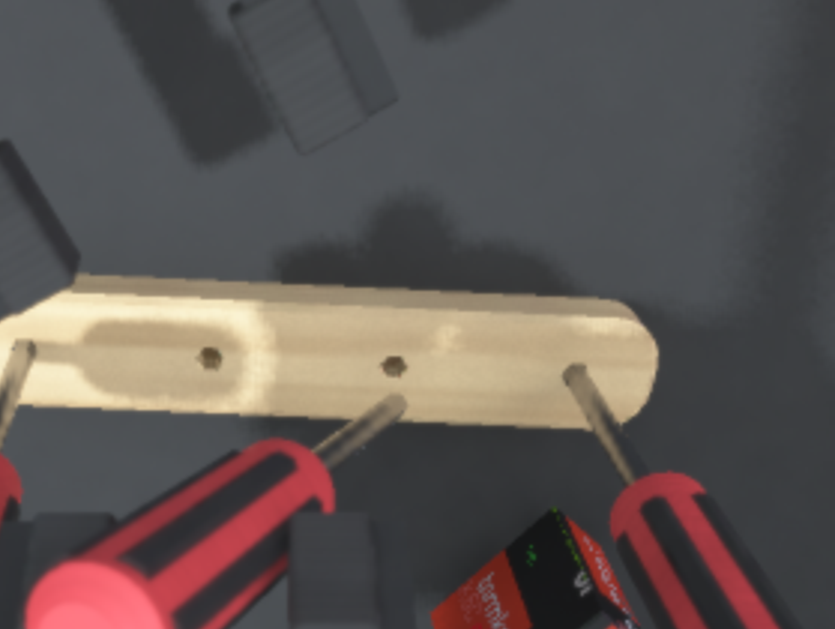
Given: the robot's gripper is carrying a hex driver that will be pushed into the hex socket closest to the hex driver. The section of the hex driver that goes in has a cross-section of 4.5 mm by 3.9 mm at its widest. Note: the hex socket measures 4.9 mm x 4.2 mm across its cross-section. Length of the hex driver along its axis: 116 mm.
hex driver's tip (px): (396, 404)
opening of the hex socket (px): (393, 367)
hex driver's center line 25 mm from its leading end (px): (355, 436)
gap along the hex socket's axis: 21 mm
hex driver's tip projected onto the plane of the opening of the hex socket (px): (384, 359)
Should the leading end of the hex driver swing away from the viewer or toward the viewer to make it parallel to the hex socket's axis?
toward
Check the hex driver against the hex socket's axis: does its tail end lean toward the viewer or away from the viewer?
toward
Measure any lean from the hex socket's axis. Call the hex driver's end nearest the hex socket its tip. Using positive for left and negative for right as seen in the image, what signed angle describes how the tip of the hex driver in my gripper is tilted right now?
-17.3°
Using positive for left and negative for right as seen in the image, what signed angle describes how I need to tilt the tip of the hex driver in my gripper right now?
17.3°
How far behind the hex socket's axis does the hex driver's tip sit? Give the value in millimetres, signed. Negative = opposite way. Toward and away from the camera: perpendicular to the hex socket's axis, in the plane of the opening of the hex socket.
-2
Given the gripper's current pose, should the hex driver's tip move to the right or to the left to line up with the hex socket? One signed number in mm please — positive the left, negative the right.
-1
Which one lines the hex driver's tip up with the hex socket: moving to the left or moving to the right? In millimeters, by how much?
right, 1 mm
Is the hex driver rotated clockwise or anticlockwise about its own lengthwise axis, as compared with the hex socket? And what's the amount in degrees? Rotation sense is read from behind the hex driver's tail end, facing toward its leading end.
Hard to tell from this view: probably between 15.0° clockwise and 18.0° anticlockwise. A closer look or another angle would help.
